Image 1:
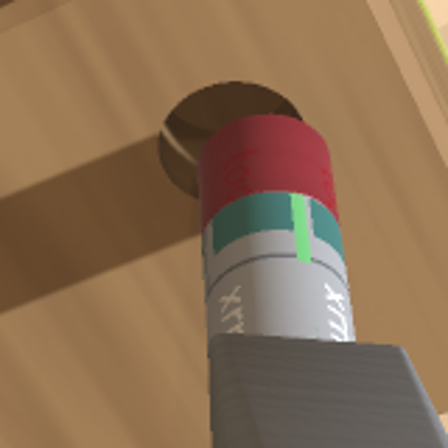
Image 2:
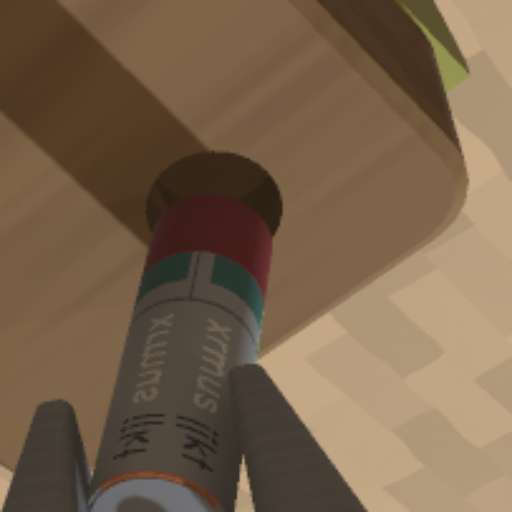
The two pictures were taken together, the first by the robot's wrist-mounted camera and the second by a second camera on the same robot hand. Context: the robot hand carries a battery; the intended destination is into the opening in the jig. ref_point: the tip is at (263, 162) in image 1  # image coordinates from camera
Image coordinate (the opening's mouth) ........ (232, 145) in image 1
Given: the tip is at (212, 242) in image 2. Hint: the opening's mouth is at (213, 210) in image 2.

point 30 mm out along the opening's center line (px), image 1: (249, 319)
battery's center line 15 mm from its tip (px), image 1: (272, 259)
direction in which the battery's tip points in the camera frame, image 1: [0.03, -0.70, 0.71]
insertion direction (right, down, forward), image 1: [0.03, -0.61, 0.79]
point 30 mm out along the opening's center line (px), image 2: (217, 356)
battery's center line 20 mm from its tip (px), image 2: (192, 342)
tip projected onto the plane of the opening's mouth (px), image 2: (211, 234)
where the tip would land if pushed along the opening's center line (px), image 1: (262, 153)
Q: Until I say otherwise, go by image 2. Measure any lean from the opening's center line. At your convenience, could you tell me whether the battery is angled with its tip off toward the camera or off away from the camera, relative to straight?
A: Toward
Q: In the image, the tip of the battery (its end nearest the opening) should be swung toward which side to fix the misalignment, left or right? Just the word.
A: left
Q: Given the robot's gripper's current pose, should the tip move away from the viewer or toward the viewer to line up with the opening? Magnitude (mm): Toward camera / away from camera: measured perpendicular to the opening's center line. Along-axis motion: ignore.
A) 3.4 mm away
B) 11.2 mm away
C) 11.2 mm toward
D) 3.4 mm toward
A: D
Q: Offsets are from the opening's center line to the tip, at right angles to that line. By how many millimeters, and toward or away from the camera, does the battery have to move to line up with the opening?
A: 3.4 mm toward the camera.
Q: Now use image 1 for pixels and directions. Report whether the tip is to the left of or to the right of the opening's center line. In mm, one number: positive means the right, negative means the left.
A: 3.1
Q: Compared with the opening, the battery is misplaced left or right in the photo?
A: Right
